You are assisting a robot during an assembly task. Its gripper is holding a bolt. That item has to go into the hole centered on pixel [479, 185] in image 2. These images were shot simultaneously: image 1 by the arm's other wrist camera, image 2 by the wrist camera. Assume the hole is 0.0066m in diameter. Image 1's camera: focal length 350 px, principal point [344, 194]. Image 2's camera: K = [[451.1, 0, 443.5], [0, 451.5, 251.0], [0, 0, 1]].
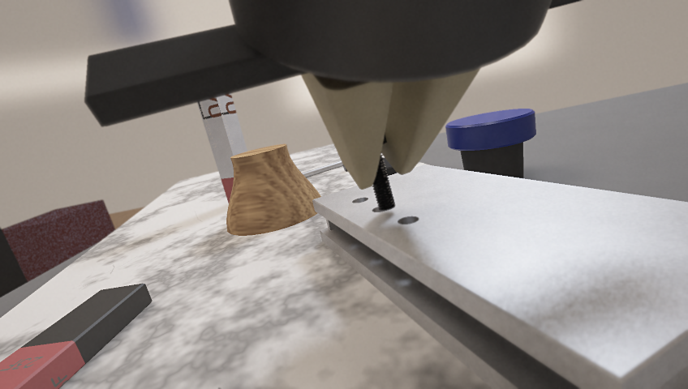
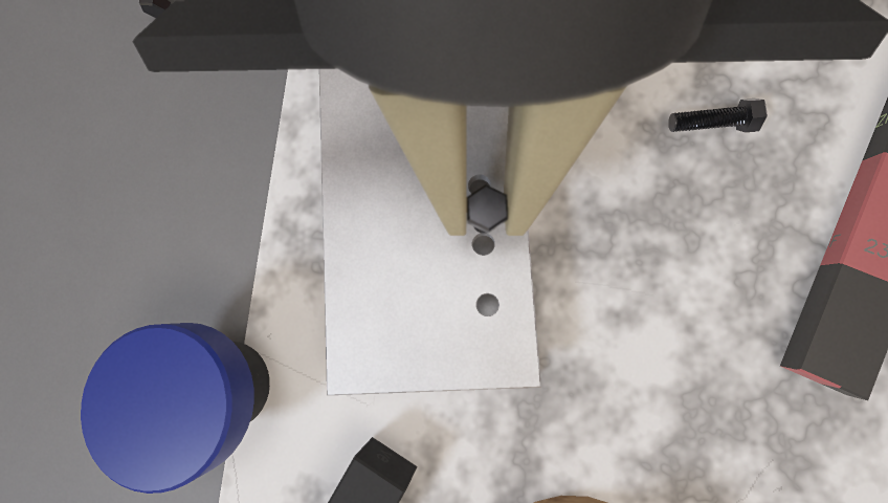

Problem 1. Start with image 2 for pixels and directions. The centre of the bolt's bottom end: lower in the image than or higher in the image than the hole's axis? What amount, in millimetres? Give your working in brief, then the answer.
Tip at [483, 223], hole at [479, 185]
Gap along the axis ≈ 1.7 mm
Pushed straight in, it lands at [483, 224]
Its miss has a component of 39.0 px down in the image
Scale that way ≈ 3.42 px/mm
Offset = 39.0 / 3.42 = 11.4 mm
So: lower, 11.4 mm

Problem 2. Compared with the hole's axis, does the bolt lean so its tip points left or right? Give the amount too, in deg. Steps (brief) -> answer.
Tip at [483, 223]
20 mm back along its center line: [486, 211]
If it were straight, that would be at [481, 208]
The difference has a component of 5.3 px right
At about 4.22 px/mm, that's 5.3 / 4.22 = 1.3 mm
Its top leans asin(1.3 / 20) = 4° that way, so its tip points left
So: left, 4°

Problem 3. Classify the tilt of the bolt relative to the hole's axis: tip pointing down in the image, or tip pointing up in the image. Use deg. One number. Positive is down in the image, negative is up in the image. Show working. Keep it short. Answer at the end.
Tip at [483, 223]
20 mm back along its center line: [486, 211]
If it were straight, that would be at [481, 208]
The difference has a component of 3.5 px down in the image
At about 4.13 px/mm, that's 3.5 / 4.13 = 0.8 mm
Its top leans asin(0.8 / 20) = 2° that way, so its tip points up in the image
So: -2
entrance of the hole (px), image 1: [408, 220]
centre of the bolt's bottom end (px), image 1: [387, 207]
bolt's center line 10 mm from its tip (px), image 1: [379, 179]
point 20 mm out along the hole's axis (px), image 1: [397, 156]
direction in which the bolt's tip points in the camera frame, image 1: [0.28, 0.93, 0.23]
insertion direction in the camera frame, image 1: [0.21, 0.94, 0.26]
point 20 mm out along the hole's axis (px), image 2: [476, 163]
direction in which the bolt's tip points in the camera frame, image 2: [0.05, 0.08, 1.00]
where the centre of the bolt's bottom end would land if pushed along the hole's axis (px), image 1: [388, 212]

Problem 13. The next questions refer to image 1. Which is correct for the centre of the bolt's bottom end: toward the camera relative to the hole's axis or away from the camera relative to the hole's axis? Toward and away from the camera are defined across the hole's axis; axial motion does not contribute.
away

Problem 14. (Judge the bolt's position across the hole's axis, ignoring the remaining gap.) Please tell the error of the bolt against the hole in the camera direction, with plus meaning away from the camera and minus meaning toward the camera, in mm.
+9.9 mm
